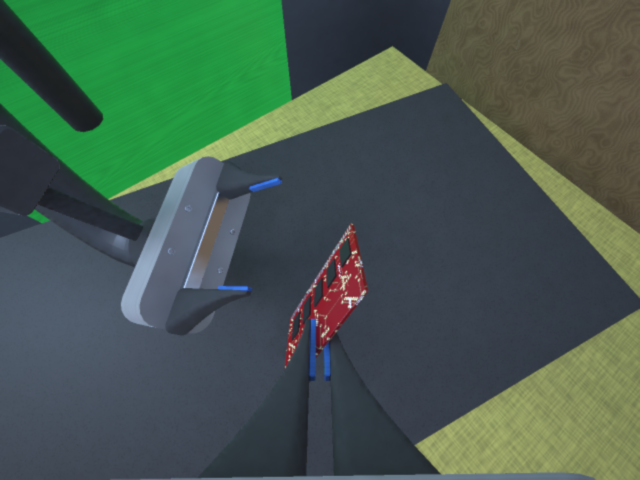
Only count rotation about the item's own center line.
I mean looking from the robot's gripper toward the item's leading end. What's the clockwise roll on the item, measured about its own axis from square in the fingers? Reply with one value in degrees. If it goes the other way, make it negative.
27
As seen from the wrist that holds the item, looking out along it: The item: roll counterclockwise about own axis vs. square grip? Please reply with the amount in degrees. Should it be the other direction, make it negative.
-27
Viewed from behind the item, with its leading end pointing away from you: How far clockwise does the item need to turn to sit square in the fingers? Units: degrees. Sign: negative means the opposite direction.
-27
